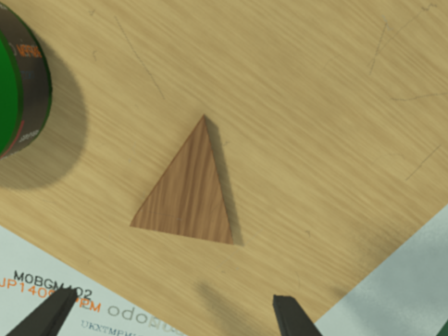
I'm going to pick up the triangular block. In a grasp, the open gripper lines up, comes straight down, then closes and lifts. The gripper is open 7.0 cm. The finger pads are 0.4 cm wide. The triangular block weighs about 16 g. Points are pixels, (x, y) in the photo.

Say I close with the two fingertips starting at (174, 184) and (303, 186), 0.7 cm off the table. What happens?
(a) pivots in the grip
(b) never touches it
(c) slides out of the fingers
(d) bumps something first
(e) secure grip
d
